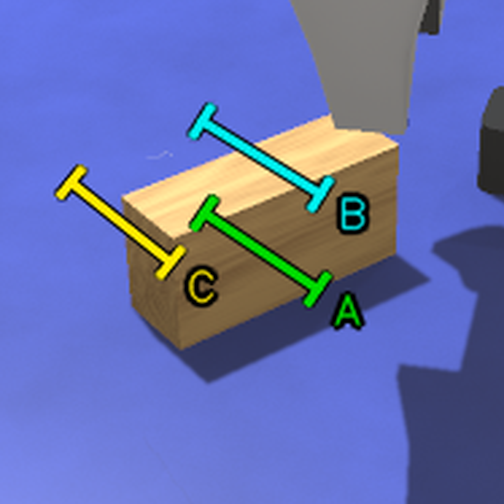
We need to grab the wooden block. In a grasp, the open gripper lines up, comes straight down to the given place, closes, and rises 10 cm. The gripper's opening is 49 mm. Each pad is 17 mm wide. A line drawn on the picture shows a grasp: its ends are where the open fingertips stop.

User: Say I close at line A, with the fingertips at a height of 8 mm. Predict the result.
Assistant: It's held firmly, and lifts cleanly.
